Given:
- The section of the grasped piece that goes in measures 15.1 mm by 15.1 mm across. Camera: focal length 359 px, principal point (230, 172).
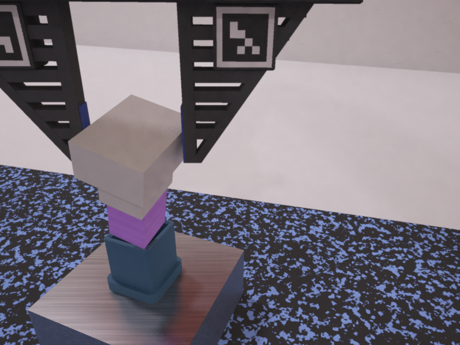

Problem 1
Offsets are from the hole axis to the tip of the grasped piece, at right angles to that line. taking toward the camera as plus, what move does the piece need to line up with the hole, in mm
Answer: -10 mm
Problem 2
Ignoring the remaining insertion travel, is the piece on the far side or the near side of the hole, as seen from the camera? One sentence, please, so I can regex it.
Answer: It is on the near side.
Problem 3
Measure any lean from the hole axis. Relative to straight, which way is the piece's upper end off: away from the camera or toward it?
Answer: Its upper end is off toward the camera.
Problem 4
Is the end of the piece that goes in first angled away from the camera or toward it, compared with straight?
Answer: away
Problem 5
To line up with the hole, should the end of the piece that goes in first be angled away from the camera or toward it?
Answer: toward
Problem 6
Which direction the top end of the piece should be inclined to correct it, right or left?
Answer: It should be inclined to the left.
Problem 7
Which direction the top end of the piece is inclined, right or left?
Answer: It is inclined to the right.
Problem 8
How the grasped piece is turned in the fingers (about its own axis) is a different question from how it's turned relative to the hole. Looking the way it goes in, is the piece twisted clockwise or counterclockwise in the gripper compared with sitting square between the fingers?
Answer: It's twisted clockwise in the gripper.
